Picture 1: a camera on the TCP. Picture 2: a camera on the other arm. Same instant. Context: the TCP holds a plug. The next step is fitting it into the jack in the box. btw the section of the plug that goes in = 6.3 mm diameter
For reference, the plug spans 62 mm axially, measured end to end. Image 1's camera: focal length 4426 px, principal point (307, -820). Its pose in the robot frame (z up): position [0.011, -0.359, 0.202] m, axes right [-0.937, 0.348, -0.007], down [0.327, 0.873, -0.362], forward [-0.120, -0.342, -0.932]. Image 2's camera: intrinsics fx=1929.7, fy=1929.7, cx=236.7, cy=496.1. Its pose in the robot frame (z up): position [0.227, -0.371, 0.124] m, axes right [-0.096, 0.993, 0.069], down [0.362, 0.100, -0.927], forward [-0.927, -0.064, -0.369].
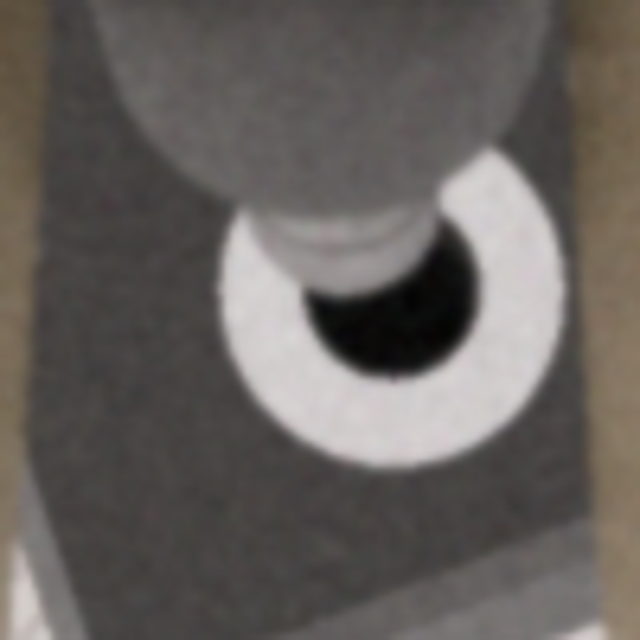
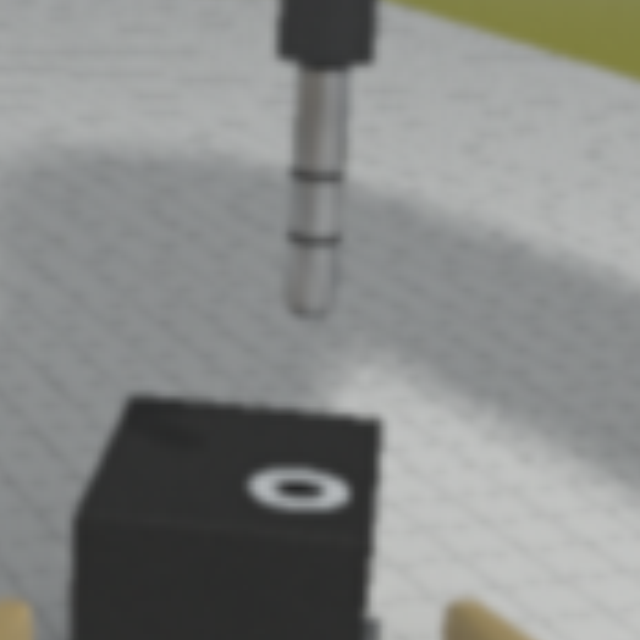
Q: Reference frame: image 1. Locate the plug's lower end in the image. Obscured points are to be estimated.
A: (342, 195)

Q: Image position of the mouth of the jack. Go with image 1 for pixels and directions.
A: (392, 288)

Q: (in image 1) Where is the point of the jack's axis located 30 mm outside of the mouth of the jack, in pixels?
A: (402, 160)

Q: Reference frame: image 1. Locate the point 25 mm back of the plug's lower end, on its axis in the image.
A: (327, 35)

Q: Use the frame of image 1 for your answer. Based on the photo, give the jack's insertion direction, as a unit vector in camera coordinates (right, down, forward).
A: [0.01, 0.36, 0.93]

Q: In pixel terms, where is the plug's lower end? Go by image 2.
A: (309, 312)

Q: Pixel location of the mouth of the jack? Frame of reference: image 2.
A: (299, 489)

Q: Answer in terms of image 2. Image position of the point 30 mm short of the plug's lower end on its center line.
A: (324, 58)

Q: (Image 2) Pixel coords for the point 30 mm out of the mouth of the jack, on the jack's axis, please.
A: (319, 255)

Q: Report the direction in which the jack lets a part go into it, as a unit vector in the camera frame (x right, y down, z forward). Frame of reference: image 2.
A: [-0.07, 0.93, 0.37]

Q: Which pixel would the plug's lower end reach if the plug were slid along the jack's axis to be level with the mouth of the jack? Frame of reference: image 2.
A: (293, 494)

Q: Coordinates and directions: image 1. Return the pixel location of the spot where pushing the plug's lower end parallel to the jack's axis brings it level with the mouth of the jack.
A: (342, 290)

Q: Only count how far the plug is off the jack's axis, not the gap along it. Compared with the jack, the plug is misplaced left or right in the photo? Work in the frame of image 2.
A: Left

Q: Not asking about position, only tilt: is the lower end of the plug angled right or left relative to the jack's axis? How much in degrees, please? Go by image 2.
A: Right, 1°

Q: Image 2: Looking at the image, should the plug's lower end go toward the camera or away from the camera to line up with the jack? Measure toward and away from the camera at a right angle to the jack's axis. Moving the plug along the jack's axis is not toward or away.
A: Away

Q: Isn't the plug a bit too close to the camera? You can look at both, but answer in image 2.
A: Yes

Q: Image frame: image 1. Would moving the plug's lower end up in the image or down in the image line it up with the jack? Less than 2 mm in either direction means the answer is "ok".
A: ok
